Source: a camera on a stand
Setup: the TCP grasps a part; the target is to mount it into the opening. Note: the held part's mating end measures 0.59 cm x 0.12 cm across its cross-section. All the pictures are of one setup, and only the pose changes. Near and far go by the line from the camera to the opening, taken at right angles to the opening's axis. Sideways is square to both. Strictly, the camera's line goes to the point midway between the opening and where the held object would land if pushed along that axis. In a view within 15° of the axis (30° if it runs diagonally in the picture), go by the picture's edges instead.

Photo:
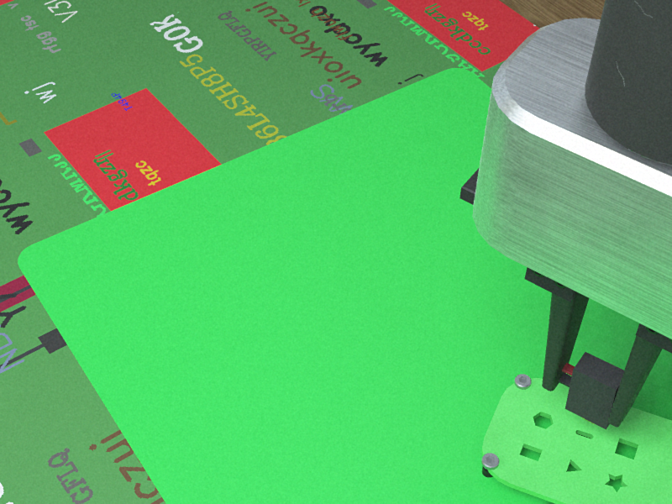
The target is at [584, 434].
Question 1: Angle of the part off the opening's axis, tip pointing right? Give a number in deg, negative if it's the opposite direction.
1
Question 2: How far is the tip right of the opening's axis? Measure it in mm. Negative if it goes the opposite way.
0.2
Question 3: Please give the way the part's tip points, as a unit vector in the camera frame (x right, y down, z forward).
[0.02, 0.69, 0.73]

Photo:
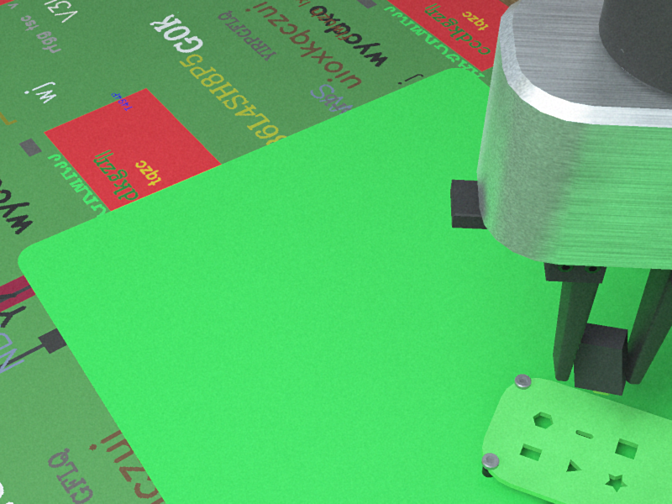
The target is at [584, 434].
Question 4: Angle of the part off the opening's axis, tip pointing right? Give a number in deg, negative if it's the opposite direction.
10
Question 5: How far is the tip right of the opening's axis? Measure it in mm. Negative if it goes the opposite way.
1.9
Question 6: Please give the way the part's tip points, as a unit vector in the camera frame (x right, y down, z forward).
[0.17, 0.72, 0.67]

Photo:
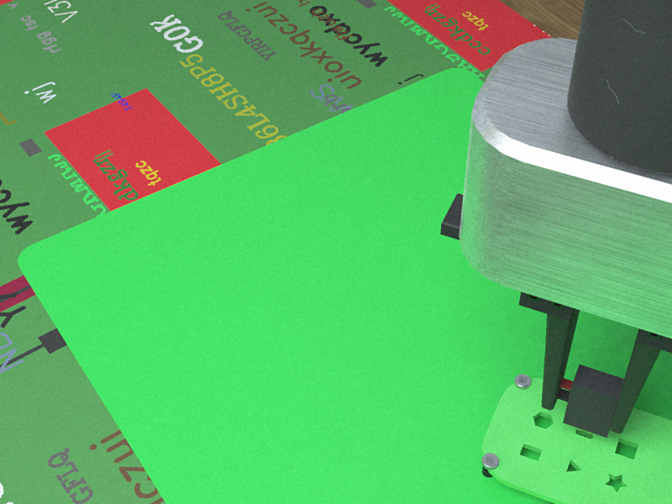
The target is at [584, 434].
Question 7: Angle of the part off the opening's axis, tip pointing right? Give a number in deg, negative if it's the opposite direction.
0
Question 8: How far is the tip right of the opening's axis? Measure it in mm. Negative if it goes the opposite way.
0.0
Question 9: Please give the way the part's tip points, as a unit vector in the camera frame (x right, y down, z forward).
[0.01, 0.68, 0.73]

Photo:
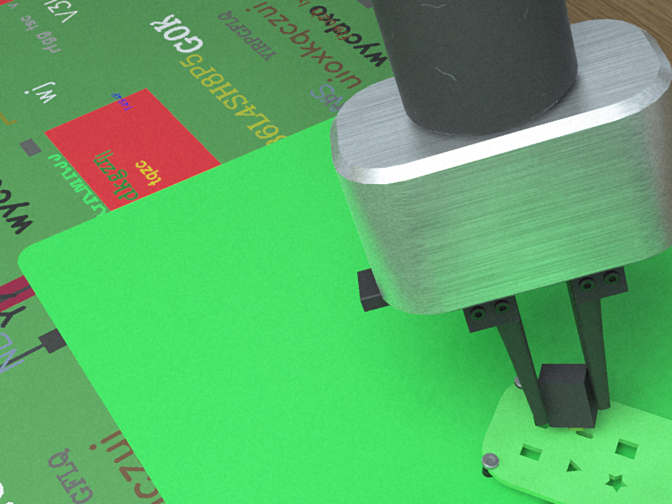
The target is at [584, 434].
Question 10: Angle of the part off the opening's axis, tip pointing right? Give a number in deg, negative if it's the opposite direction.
19
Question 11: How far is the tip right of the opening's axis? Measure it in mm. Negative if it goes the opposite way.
-3.2
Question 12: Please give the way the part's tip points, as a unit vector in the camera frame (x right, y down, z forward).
[0.29, 0.76, 0.58]

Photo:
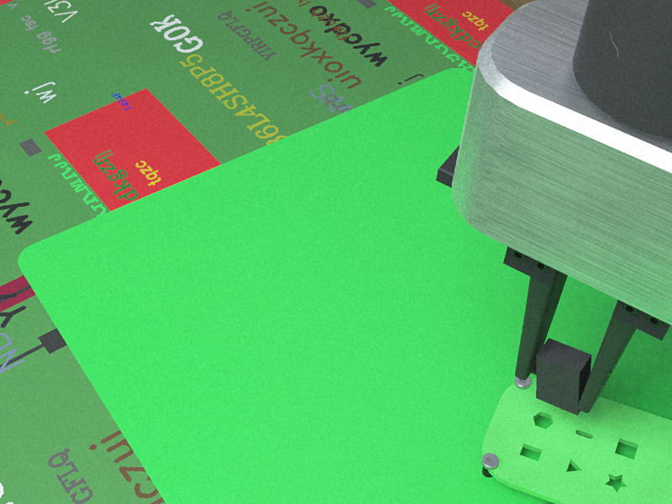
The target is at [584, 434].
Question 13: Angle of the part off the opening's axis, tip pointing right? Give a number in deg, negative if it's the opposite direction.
7
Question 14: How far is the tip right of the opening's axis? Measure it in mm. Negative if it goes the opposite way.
-10.1
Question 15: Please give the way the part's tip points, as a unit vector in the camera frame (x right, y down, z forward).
[0.12, 0.72, 0.69]

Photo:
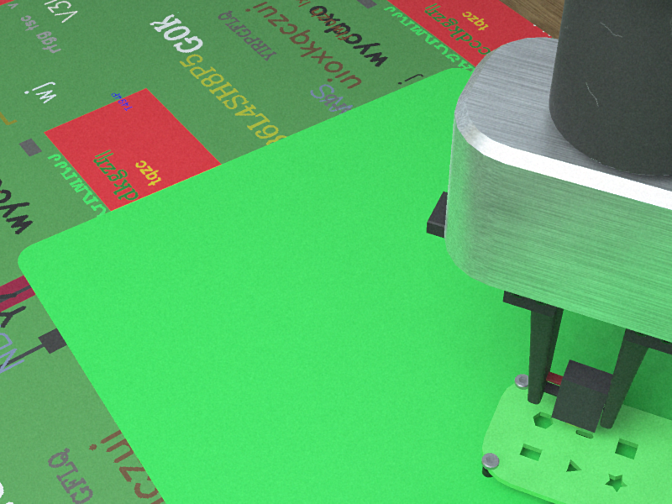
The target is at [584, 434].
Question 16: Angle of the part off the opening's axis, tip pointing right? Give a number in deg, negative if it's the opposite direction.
-2
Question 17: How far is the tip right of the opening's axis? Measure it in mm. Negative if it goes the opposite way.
-4.8
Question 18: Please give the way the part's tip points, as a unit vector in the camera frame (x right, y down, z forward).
[-0.03, 0.67, 0.74]

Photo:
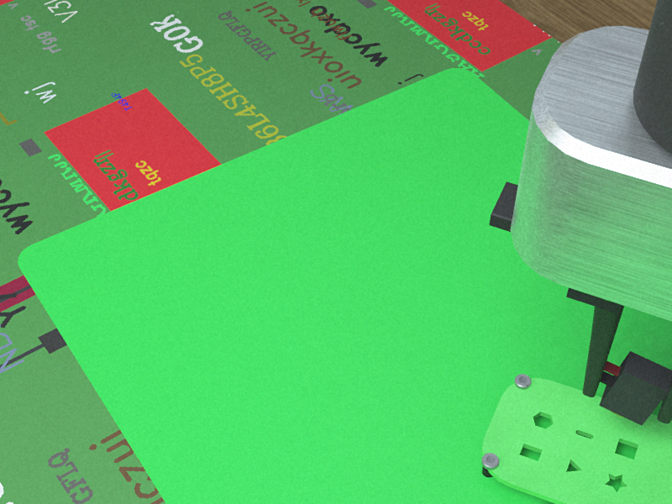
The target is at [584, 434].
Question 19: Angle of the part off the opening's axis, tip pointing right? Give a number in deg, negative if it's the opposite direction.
-12
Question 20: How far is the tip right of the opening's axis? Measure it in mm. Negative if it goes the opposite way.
9.3
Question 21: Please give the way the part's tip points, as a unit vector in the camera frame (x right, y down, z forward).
[-0.17, 0.60, 0.78]

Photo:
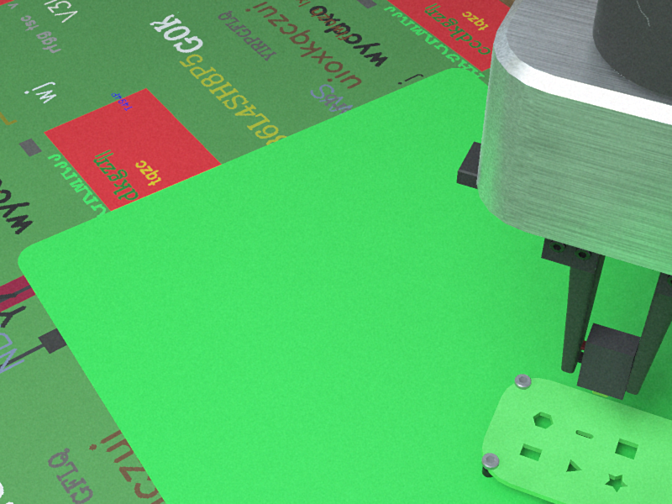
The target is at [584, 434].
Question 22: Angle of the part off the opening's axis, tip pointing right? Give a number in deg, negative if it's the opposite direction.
1
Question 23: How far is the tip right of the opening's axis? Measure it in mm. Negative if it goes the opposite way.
1.6
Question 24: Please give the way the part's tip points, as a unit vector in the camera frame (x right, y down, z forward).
[0.01, 0.71, 0.71]
